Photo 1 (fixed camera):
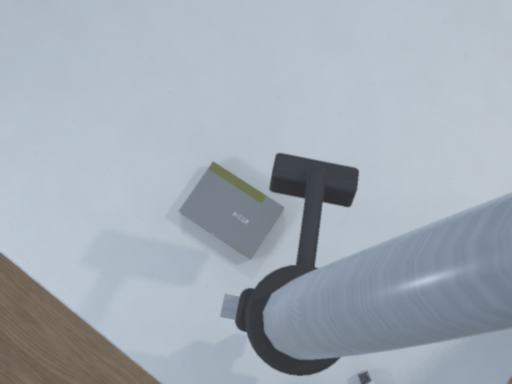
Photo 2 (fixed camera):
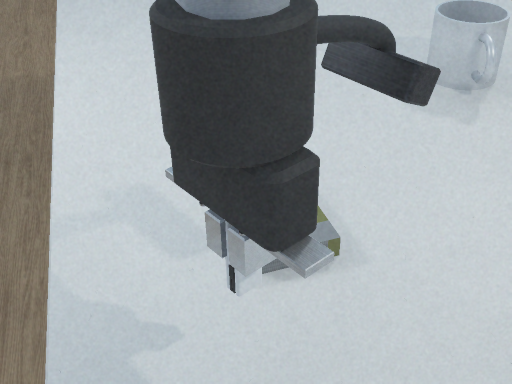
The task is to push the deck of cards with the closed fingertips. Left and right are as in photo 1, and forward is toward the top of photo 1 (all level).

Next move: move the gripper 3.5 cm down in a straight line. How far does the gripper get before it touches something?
All the way
